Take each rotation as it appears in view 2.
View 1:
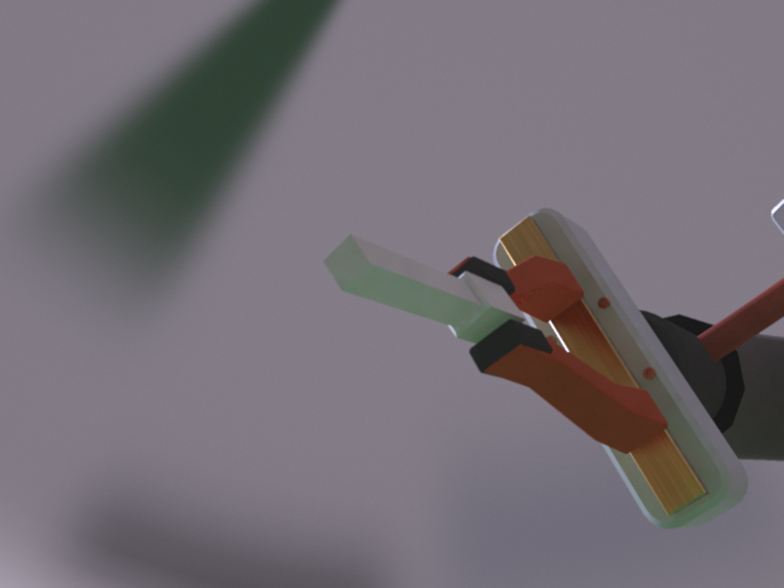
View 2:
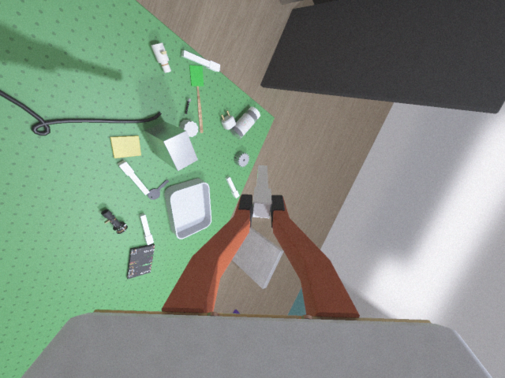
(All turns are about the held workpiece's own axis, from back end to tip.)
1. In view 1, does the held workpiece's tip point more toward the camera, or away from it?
toward
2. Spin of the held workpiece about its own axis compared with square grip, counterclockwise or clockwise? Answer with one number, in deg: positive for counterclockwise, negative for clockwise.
-6
